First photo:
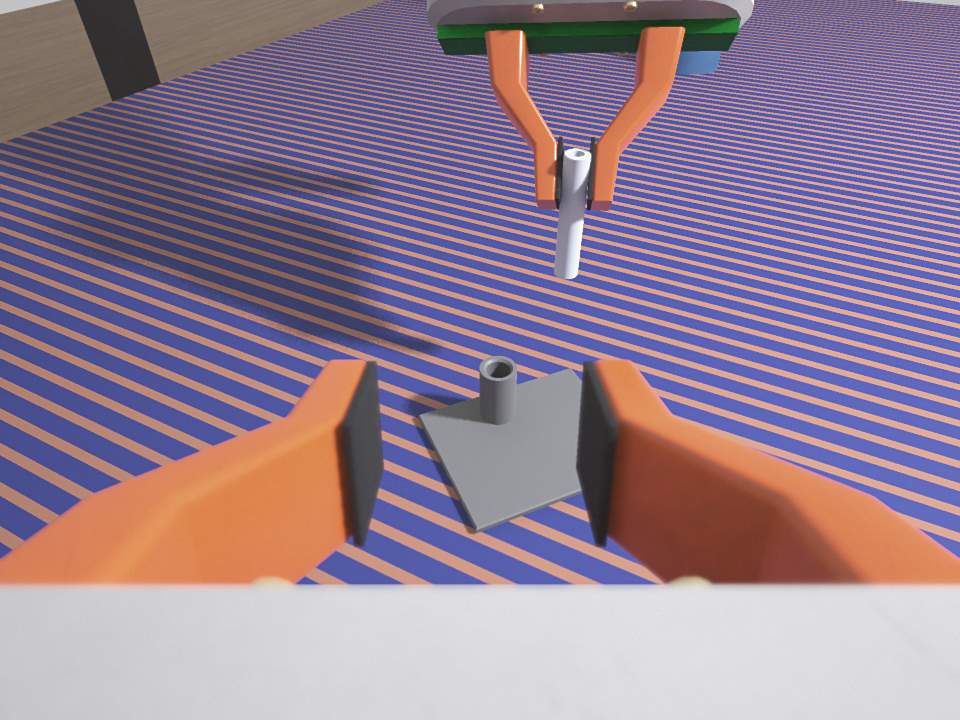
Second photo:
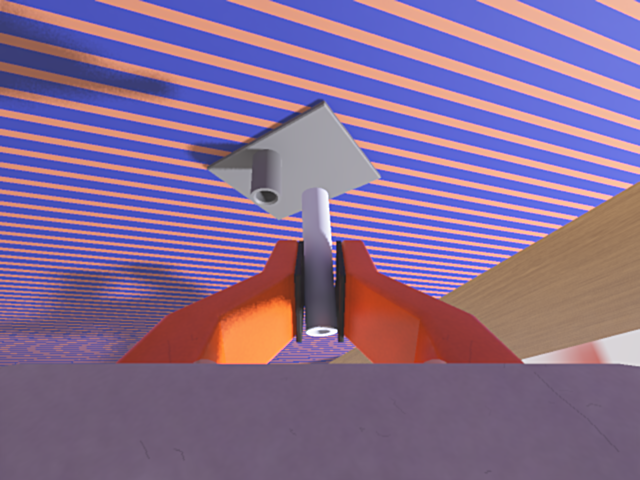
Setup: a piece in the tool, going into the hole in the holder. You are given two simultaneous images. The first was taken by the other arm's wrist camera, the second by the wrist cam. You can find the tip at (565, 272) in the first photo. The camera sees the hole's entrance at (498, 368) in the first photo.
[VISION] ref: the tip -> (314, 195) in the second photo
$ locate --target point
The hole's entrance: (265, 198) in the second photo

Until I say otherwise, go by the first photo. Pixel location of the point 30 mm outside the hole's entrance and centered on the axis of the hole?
(499, 312)

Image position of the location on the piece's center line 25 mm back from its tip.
(570, 222)

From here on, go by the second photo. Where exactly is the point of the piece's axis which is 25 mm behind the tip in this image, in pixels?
(317, 250)

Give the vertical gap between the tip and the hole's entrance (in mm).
28

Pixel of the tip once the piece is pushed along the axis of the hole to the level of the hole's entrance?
(312, 145)

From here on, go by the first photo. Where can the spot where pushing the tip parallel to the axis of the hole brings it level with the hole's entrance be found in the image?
(560, 321)

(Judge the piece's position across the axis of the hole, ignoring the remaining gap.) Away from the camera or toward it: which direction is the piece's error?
Away from the camera.

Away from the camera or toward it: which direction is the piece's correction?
Toward the camera.

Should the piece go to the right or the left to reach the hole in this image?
The left

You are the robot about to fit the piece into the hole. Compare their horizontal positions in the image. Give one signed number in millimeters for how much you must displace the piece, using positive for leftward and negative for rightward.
+27 mm

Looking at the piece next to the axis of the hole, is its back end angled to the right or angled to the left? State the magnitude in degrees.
0°
